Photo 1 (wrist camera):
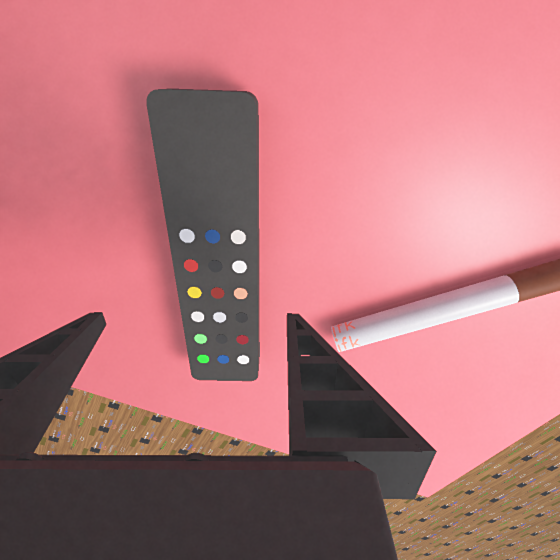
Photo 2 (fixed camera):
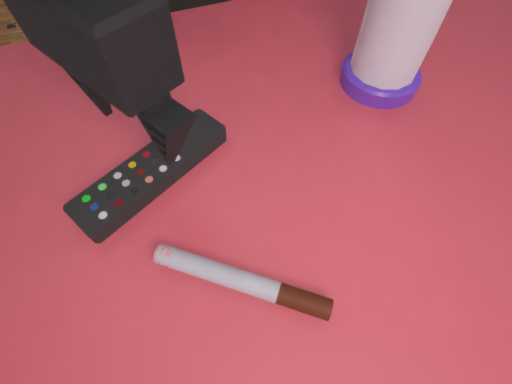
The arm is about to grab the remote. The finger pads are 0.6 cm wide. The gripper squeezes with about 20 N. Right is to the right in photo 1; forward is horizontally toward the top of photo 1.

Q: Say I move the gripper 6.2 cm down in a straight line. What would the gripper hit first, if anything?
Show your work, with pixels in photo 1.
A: Path of the gripper's tip: (195, 318) to (219, 251)
Height above the table: 5.3 cm to -0.8 cm
After 5.4 cm, a finger hits the table at (291, 252).
Answer: The table
